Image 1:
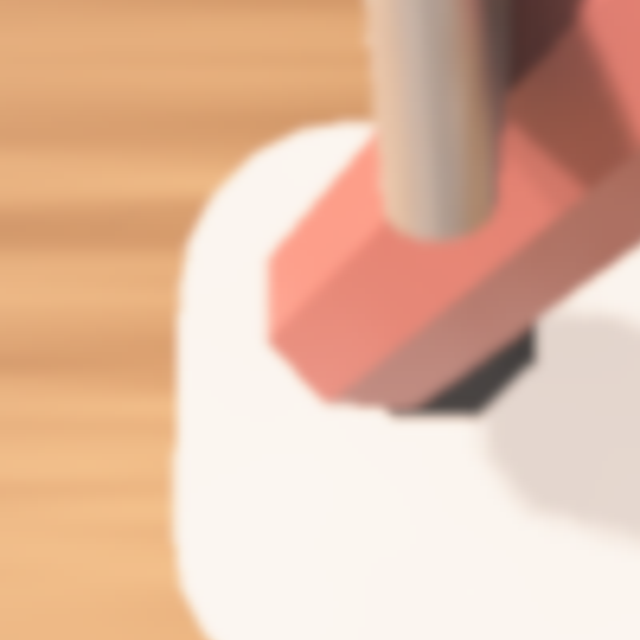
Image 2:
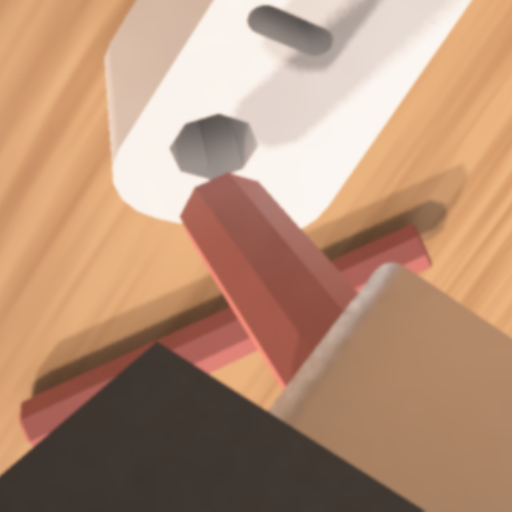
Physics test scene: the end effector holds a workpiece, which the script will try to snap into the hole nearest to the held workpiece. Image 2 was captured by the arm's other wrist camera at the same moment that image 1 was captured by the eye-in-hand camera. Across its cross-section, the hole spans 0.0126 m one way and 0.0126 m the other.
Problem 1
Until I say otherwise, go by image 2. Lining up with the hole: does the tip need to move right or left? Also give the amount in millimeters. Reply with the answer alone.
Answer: 1 mm right
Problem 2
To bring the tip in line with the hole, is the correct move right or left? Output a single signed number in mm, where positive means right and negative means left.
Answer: 1
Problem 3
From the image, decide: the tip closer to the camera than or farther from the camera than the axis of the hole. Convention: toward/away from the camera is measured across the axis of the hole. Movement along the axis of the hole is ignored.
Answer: farther
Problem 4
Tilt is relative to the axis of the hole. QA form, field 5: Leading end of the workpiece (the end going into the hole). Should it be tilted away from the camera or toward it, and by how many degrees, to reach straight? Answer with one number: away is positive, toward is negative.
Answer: -13°
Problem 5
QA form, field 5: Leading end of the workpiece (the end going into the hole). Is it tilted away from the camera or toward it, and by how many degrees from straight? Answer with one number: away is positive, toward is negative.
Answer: 13°
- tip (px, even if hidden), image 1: (367, 307)
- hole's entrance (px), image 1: (436, 321)
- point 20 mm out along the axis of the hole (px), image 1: (407, 261)
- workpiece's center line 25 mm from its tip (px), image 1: (456, 226)
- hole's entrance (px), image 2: (214, 147)
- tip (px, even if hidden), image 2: (224, 209)
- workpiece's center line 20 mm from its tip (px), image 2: (263, 262)
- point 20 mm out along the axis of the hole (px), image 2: (232, 220)
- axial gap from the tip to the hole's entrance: 13 mm
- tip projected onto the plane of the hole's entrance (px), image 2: (214, 163)
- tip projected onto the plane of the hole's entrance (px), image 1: (388, 342)
